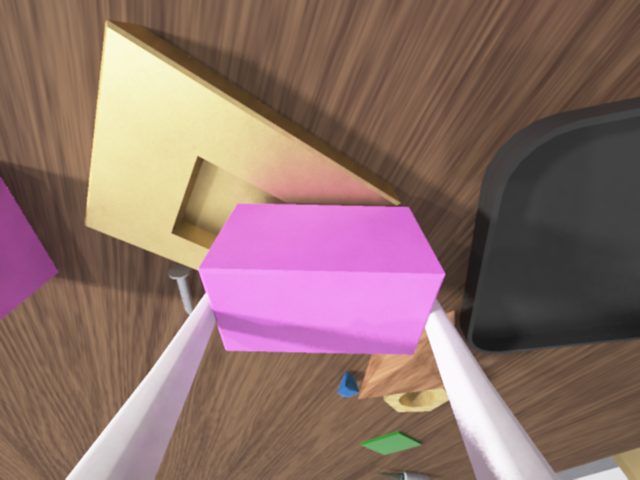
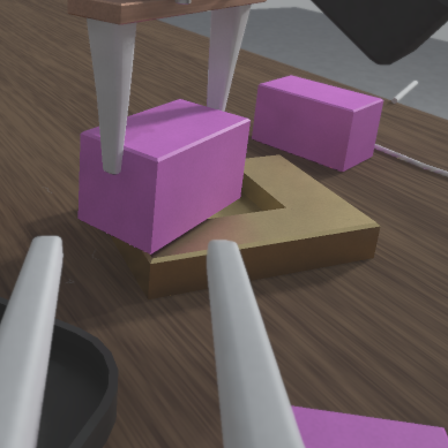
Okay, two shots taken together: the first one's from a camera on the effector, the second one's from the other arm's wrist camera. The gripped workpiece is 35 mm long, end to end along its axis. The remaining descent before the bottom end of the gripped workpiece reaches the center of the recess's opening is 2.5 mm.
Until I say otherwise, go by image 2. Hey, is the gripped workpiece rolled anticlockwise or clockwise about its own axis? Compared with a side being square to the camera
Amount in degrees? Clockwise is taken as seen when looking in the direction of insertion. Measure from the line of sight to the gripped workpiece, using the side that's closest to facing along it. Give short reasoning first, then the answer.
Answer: Across its leading end, its midline runs from [131, 195] to [197, 224]
Square to the camera, that would run from [121, 205] to [204, 213]
So it's rolled about 35° clockwise
=> Clockwise, 35°
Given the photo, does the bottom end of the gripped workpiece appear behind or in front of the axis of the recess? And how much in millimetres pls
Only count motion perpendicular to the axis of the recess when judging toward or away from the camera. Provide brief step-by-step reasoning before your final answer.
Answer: Image 2: leading end at [163, 209], recess at [199, 196]
Image 1: leading end at [322, 243], recess at [261, 235]
Let g be the gap along the axis, d the offset away from image 2's camera, and s the offset to the right in image 2
s ≈ -14.3 mm
In image 2 it looks -6.5 mm out along the axis: 0.89 g + 0.45 d + 0.01 s = -6.5
In image 1 it looks 22.7 mm across the axis (right is positive): -0.58 d - 0.81 s = 22.7
Solving: g = 2.5 mm, d = -19.2 mm
=> In front, 19.2 mm
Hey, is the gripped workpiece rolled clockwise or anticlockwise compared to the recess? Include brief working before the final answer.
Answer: Across its leading end, its midline runs from [131, 195] to [197, 224]
Matched to the recess, that would run from [148, 191] to [179, 230]
So it's rolled about 31° anticlockwise
=> Anticlockwise
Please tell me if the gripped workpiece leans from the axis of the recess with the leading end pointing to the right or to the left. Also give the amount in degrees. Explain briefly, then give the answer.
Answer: Leading end at [163, 209]
30 mm back along its center line: [169, 138]
If it were straight, that would be at [168, 138]
The difference has a component of 0.9 px to the right
At about 2.69 px/mm, that's 0.9 / 2.69 = 0.3 mm
Its back end leans asin(0.3 / 30) = 1° that way, so its leading end points to the left
=> Left, 1°
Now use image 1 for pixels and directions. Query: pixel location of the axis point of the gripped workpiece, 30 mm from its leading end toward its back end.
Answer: [320, 303]
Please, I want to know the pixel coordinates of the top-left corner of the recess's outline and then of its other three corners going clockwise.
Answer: [197, 155], [352, 237], [306, 291], [170, 233]
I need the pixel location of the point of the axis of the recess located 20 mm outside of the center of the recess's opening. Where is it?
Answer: [250, 270]
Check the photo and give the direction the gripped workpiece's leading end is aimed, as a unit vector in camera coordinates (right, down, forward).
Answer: [0.02, -0.57, 0.82]
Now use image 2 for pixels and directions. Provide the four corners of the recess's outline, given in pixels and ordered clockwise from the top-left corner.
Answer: [117, 186], [242, 171], [286, 207], [146, 227]
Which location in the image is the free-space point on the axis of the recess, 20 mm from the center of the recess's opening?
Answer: [204, 153]
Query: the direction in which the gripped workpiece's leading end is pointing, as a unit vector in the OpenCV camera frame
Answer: [-0.06, 0.94, 0.34]
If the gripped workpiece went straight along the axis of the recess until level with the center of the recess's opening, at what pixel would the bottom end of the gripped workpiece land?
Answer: [162, 215]
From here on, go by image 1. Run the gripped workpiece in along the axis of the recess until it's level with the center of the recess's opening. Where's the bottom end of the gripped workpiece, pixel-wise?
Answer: [322, 239]
